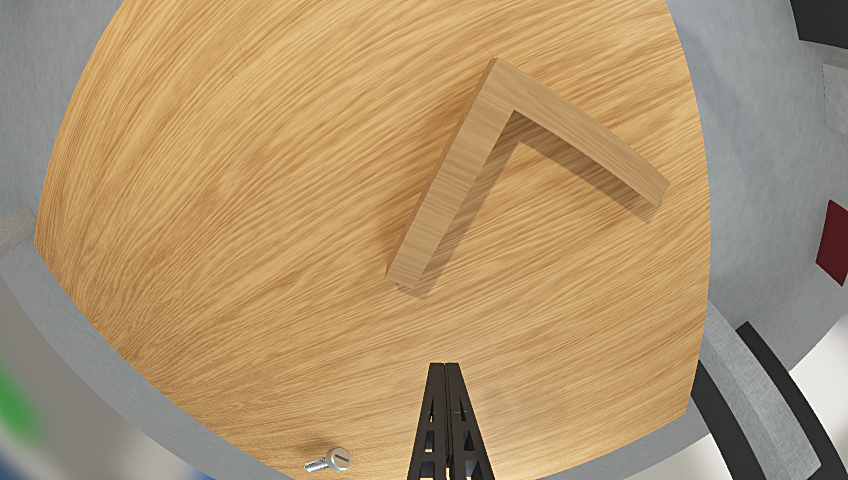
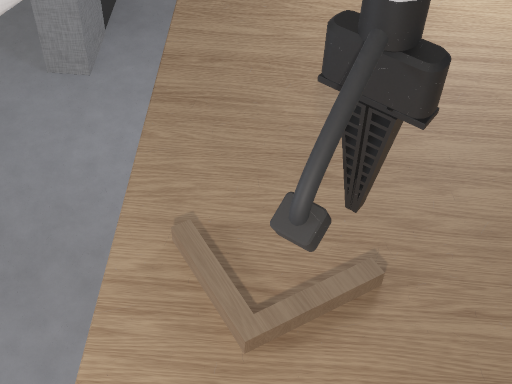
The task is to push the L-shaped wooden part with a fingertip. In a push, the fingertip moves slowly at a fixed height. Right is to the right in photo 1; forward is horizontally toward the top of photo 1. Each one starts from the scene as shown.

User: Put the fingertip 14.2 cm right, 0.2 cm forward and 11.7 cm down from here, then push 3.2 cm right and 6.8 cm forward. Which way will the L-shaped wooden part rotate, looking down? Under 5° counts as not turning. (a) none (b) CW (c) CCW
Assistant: c

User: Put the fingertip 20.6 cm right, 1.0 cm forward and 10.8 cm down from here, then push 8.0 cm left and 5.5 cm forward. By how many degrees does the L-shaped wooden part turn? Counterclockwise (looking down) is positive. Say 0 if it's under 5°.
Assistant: 12

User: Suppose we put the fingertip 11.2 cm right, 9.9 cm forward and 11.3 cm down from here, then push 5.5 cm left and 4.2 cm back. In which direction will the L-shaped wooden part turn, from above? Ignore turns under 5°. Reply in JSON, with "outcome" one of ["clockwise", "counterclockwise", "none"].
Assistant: {"outcome": "none"}
